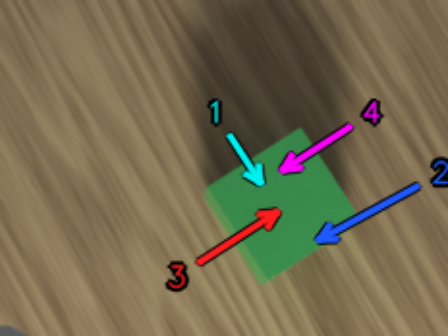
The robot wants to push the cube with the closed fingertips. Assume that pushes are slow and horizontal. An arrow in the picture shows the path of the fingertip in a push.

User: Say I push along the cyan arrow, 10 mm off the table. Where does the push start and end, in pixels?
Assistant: From (230, 135) to (260, 182)

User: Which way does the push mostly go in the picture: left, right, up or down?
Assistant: down

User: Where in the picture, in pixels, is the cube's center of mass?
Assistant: (280, 208)

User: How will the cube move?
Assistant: It slides along with almost no turn.
